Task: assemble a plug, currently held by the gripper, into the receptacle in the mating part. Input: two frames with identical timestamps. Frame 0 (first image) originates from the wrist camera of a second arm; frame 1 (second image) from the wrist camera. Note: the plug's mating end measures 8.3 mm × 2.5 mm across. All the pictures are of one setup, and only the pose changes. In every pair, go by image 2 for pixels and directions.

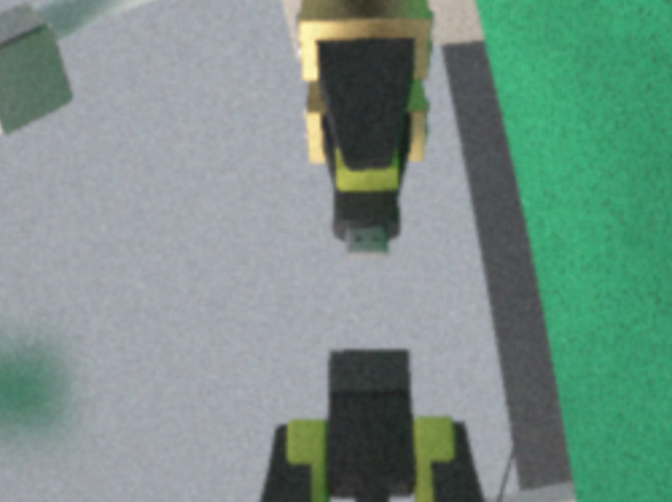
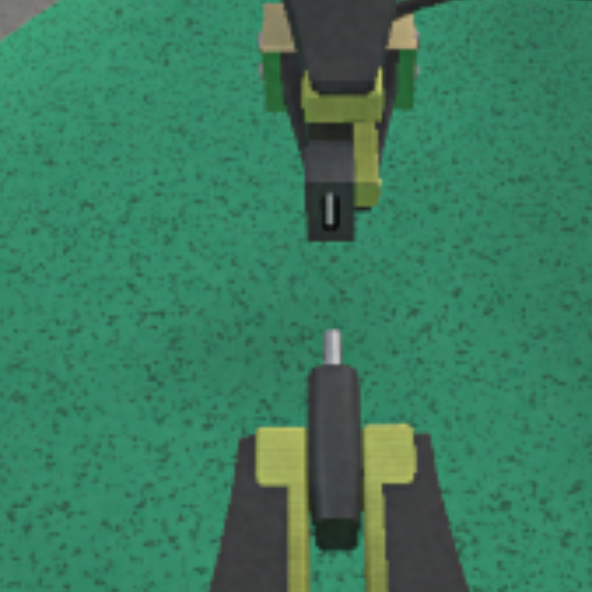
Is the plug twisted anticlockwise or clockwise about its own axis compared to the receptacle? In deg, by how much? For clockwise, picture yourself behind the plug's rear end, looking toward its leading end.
0°
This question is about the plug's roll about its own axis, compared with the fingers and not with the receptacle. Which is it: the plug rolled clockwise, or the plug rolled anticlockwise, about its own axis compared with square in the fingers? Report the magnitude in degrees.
0°
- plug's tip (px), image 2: (332, 346)
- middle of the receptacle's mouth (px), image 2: (330, 213)
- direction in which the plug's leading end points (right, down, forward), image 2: [-0.04, -0.66, 0.75]
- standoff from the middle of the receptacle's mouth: 24 mm

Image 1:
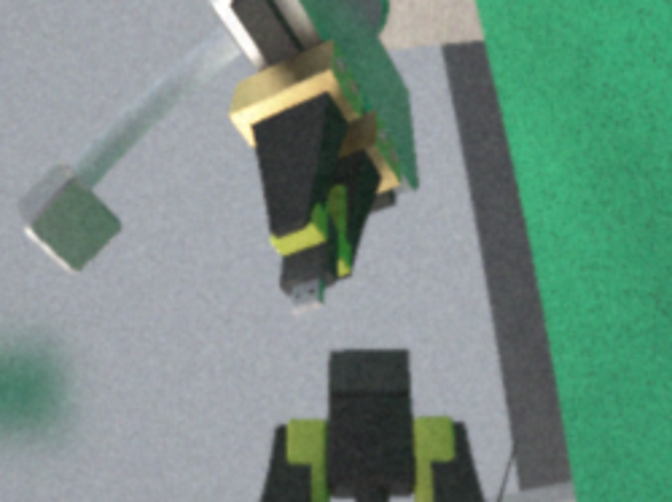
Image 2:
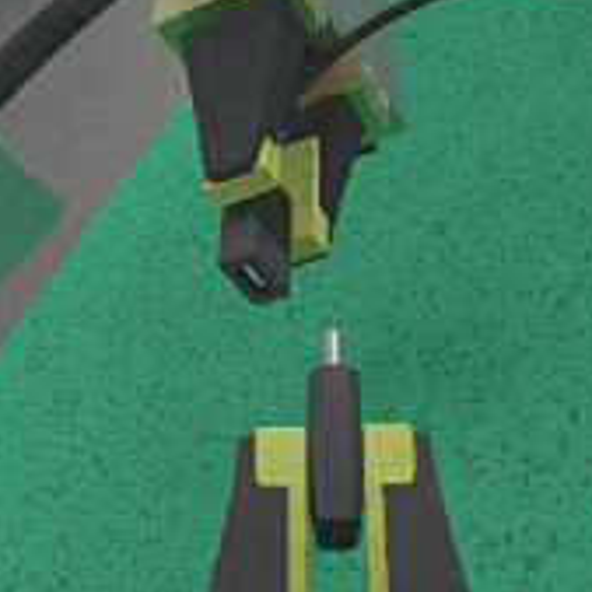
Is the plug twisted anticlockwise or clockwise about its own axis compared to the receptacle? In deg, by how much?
25° clockwise
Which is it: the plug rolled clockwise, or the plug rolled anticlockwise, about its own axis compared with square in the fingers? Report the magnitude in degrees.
0°
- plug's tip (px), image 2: (332, 346)
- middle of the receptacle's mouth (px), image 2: (254, 280)
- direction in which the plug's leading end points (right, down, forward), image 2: [-0.04, -0.66, 0.75]
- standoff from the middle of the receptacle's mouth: 28 mm

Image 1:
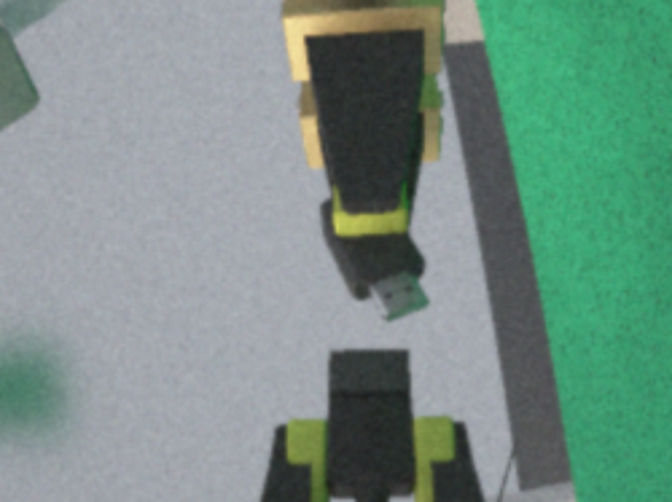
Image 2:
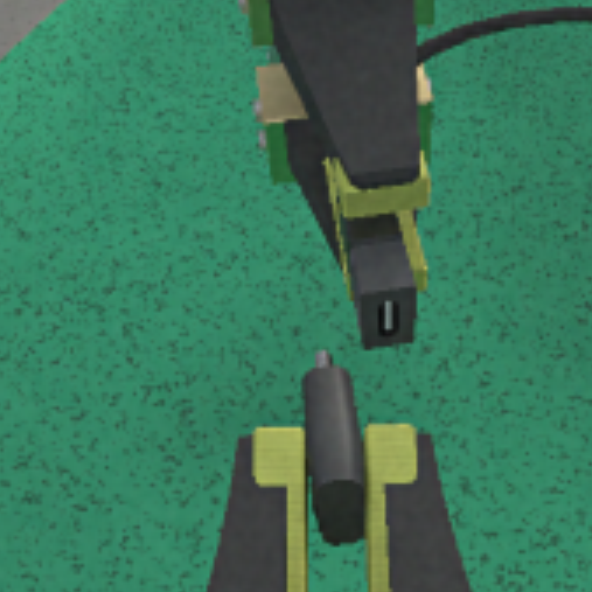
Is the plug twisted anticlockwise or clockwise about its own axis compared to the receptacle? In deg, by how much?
3° clockwise
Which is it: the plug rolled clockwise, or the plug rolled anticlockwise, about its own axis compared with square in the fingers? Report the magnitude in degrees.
2° anticlockwise
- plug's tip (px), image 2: (324, 374)
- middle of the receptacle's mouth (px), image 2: (388, 319)
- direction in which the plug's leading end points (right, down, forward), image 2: [-0.10, -0.34, 0.93]
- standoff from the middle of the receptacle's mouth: 3 mm

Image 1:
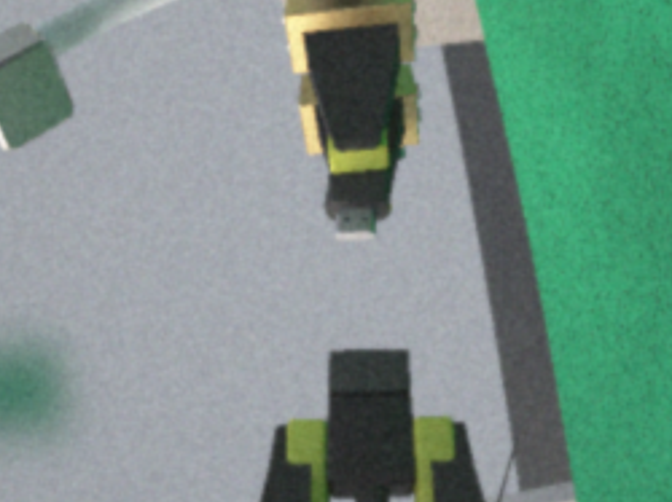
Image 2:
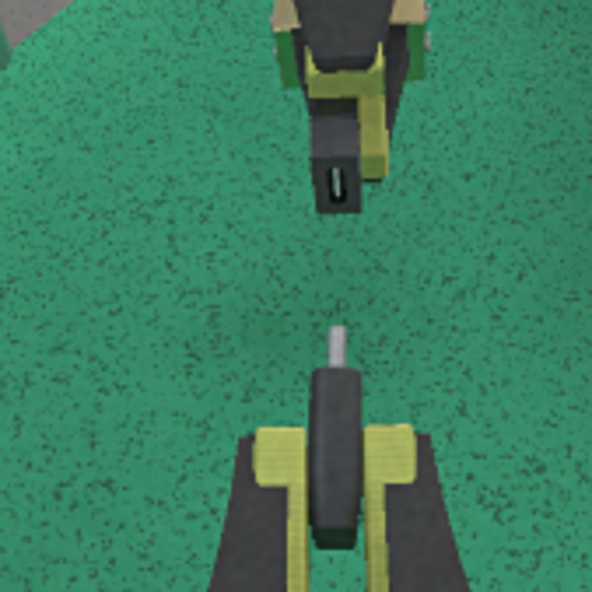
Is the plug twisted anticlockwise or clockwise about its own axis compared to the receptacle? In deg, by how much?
4° clockwise
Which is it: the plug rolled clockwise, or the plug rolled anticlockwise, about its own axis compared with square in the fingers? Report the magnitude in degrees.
0°
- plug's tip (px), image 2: (337, 340)
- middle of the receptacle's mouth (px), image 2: (336, 186)
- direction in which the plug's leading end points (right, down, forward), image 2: [0.00, -0.74, 0.68]
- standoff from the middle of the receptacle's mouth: 30 mm

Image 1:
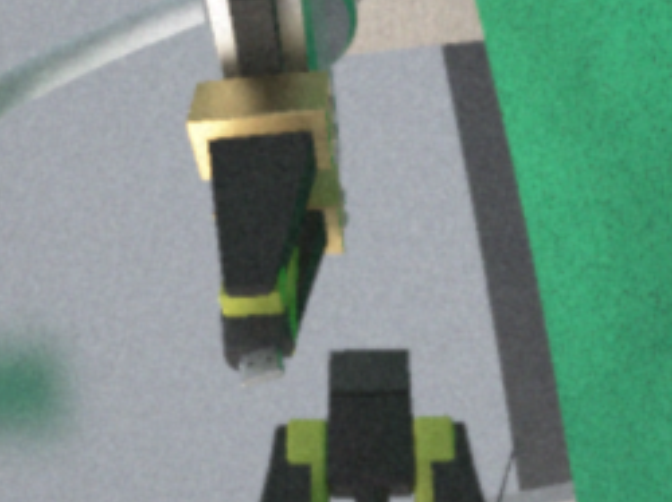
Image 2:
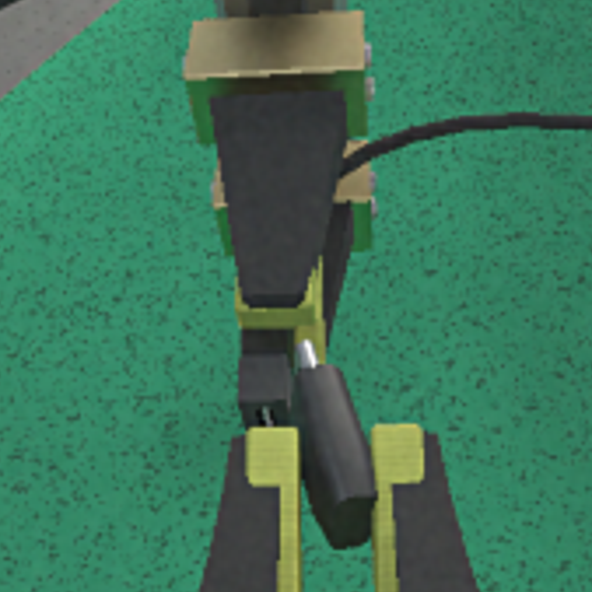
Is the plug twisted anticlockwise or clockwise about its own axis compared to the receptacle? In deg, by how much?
11° clockwise
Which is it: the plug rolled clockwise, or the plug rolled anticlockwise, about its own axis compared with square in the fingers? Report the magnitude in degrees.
7° clockwise
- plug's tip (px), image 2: (302, 362)
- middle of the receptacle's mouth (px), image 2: (266, 421)
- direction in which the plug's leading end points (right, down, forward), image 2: [-0.26, -0.49, 0.83]
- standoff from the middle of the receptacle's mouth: 1 mm
